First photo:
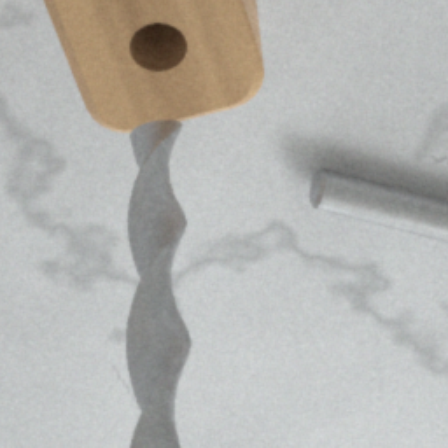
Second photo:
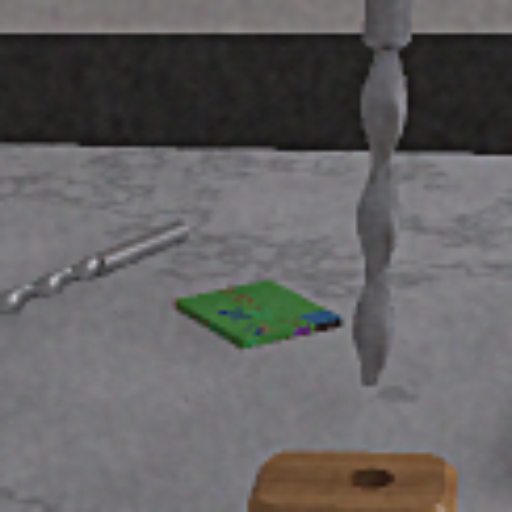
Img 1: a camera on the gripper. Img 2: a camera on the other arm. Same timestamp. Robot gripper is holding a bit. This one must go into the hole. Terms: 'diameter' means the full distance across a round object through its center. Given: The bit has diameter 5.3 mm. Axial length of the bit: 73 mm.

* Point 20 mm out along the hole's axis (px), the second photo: (370, 330)
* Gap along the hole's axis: 13.7 mm
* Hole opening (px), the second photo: (370, 478)
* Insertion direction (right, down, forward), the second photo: [0.06, 0.89, 0.45]
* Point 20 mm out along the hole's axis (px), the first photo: (157, 172)
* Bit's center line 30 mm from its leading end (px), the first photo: (159, 388)
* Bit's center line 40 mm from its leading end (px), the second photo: (386, 49)
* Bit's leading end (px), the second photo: (370, 379)
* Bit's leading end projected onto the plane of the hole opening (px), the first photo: (156, 48)
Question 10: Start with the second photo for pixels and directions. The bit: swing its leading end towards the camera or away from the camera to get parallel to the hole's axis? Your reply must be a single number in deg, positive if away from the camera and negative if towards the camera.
0
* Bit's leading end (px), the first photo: (156, 130)
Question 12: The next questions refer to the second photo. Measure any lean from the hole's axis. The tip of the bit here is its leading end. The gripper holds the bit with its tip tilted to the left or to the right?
The tip is tilted to the left.
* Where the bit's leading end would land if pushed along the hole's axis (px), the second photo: (370, 479)
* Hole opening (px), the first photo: (158, 47)
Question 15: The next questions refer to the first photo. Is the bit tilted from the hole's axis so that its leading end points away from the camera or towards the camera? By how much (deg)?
Towards, 3 deg
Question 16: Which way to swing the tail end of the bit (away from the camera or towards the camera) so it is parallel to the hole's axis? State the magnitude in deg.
Towards, 3 deg
